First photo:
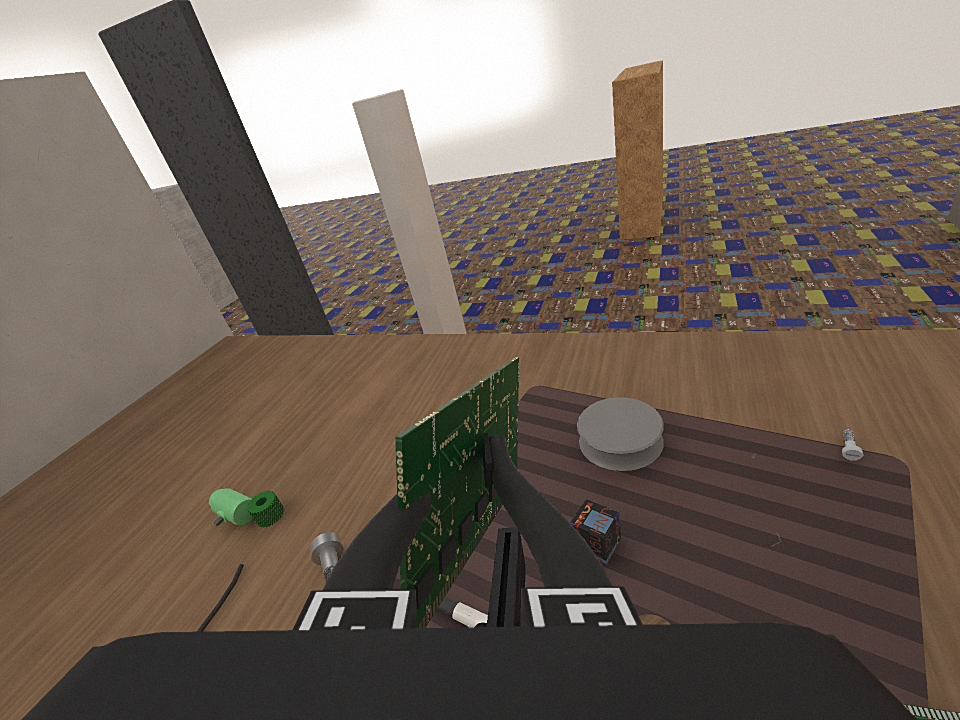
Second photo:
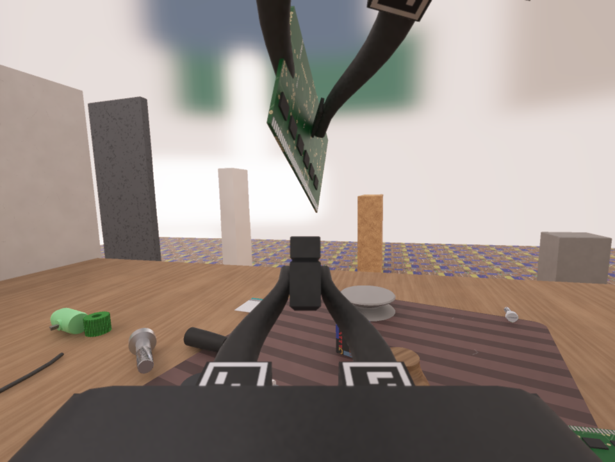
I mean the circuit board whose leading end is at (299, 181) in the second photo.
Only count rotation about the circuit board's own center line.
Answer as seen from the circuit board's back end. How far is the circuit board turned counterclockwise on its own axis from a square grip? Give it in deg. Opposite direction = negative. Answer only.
-21
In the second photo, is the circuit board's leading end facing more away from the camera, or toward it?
Toward
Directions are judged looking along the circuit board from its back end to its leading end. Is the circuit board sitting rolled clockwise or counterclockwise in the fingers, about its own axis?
Clockwise
